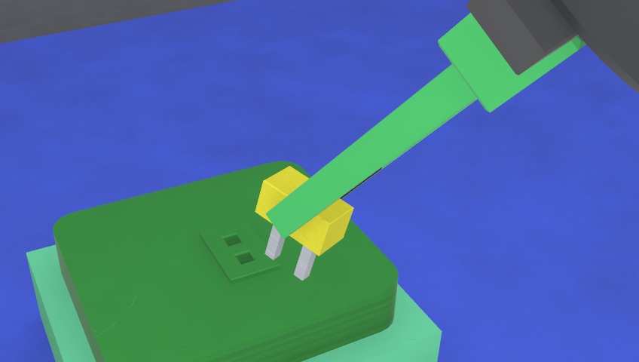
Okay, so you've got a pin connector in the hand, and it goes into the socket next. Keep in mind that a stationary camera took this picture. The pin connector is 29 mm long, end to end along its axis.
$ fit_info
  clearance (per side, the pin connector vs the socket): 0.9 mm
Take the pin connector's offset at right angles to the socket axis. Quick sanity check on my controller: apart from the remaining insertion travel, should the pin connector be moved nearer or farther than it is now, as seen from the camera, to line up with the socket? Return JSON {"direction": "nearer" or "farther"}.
{"direction": "farther"}
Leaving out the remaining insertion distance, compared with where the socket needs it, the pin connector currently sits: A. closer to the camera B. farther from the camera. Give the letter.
A
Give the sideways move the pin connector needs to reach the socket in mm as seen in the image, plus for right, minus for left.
-16.4 mm
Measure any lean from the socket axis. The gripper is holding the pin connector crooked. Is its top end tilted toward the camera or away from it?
toward
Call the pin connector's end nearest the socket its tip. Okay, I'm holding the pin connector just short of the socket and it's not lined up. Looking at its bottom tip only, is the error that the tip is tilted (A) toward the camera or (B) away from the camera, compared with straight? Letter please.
B
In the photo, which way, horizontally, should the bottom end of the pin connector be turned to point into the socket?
Right
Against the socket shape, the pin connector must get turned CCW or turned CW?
CW
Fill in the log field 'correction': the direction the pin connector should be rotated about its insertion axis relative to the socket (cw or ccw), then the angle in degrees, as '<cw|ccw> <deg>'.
cw 26
